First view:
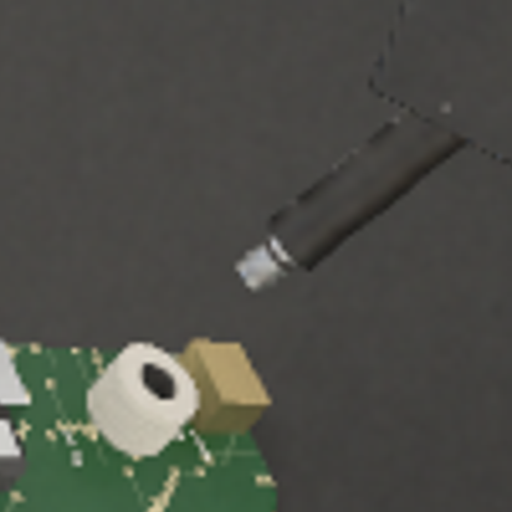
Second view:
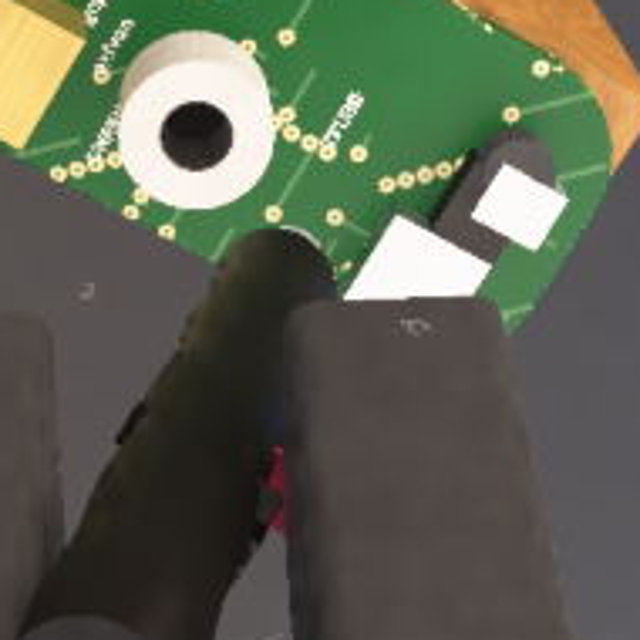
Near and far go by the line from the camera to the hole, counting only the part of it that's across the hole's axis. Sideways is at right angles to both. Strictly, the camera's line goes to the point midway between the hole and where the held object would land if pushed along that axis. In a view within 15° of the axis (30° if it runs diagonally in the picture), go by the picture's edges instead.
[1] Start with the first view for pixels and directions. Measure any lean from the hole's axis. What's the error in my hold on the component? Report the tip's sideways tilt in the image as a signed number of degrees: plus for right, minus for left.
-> -9°
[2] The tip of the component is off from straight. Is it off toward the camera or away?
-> toward
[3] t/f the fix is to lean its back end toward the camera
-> true
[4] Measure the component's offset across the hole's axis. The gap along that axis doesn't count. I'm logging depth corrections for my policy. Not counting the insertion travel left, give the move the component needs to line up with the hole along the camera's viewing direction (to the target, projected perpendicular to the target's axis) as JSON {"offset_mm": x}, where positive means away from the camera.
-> {"offset_mm": 5}
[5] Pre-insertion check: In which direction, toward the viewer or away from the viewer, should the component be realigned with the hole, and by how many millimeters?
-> Away from the viewer, 5 mm
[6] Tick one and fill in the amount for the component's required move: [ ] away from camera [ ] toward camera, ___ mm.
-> Away from camera, 5 mm
